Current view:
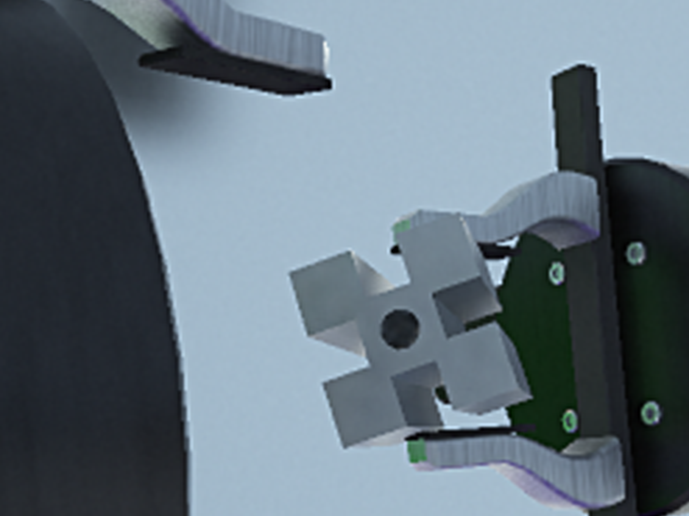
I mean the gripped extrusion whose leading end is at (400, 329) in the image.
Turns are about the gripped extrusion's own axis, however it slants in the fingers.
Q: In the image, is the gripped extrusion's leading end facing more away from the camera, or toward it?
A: toward
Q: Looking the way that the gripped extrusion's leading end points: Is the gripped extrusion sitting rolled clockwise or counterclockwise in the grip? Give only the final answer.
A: clockwise
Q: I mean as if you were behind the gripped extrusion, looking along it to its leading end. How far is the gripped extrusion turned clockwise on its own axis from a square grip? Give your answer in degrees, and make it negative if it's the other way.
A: +14
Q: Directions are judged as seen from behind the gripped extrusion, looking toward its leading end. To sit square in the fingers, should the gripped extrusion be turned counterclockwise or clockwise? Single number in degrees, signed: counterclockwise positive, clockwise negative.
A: +14
